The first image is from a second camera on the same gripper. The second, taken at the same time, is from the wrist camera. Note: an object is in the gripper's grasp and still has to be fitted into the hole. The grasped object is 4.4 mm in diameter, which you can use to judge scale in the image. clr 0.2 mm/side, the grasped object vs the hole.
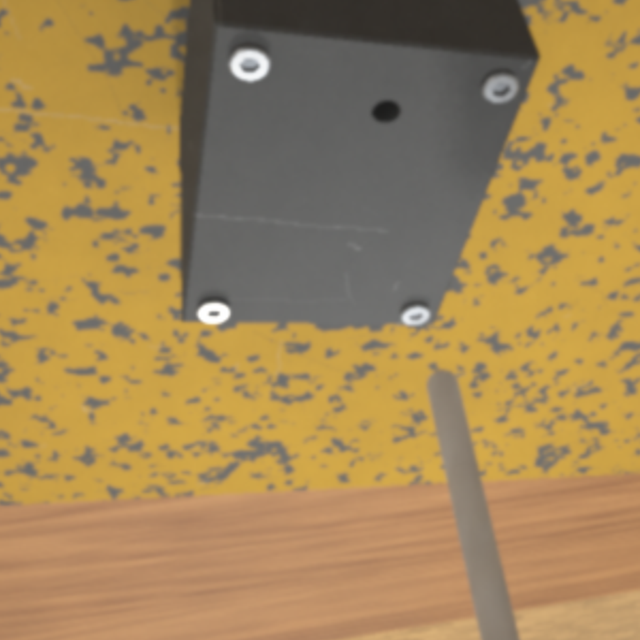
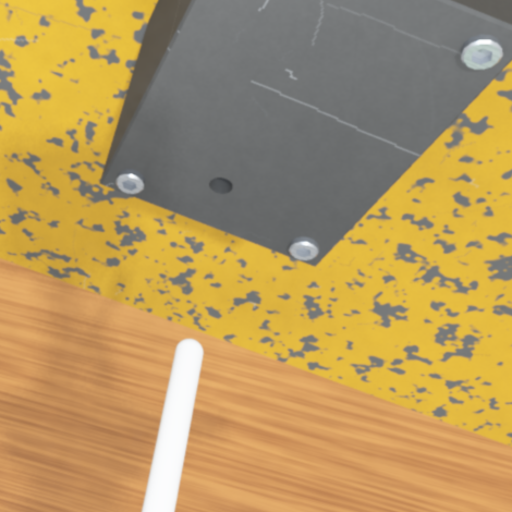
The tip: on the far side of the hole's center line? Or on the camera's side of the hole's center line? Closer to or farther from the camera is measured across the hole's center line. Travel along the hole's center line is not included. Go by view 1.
Far side
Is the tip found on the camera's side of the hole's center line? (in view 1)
No
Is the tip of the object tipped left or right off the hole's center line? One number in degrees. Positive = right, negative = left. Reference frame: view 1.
0
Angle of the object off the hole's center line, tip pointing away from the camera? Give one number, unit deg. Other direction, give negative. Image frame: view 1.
-3
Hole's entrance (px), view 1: (386, 111)
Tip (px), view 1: (439, 372)
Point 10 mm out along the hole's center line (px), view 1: (395, 154)
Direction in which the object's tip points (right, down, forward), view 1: [-0.20, -0.77, 0.61]
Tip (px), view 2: (191, 341)
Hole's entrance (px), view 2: (220, 185)
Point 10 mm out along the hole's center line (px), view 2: (214, 222)
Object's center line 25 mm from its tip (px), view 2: (163, 483)
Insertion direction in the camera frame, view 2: [0.25, -0.74, 0.63]
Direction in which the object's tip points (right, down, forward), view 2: [0.26, -0.70, 0.66]
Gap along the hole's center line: 44.0 mm
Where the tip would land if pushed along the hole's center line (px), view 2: (225, 151)
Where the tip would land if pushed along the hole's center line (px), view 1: (392, 155)
